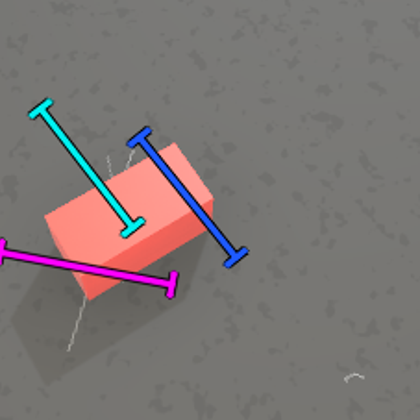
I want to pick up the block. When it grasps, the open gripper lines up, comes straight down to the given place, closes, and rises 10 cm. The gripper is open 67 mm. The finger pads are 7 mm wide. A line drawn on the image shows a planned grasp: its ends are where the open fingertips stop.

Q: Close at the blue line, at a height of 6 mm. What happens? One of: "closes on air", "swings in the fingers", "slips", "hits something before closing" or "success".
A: success
